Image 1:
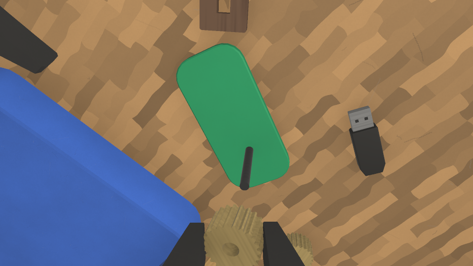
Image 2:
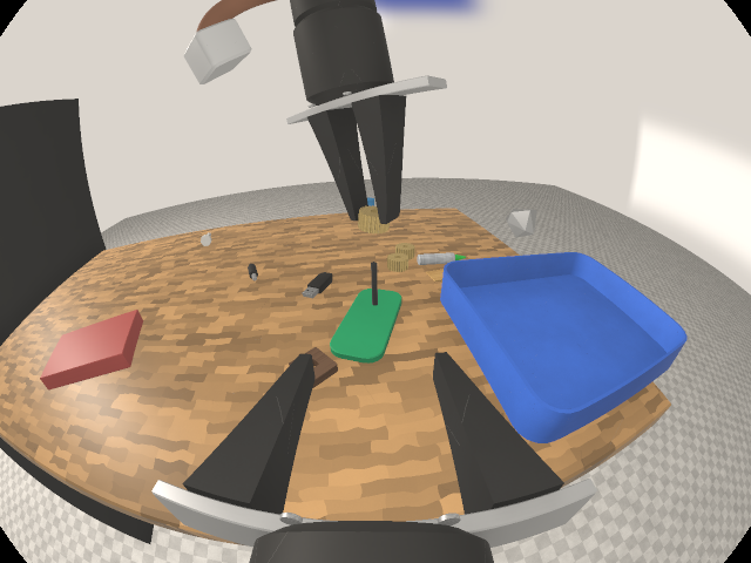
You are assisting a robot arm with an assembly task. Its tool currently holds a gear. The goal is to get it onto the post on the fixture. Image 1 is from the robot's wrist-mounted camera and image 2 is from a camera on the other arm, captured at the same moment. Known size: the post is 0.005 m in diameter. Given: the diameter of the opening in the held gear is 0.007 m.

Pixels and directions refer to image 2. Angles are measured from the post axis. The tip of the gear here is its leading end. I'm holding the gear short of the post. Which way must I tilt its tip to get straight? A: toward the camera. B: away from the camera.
A

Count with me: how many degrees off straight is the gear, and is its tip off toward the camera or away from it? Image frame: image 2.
6 degrees, away from the camera.

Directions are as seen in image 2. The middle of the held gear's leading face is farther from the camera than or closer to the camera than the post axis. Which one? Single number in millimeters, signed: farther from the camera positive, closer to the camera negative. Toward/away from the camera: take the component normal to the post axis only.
1
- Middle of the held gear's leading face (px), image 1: (238, 227)
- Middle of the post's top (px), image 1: (244, 186)
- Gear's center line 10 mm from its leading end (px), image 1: (232, 243)
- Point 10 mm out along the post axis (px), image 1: (242, 197)
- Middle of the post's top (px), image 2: (373, 263)
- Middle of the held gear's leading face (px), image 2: (373, 227)
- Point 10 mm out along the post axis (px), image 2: (373, 251)
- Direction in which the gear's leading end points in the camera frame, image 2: [-0.09, 0.81, 0.58]
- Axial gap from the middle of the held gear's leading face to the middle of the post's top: 31 mm
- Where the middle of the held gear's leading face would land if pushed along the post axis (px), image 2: (374, 262)
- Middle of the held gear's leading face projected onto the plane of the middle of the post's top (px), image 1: (244, 187)
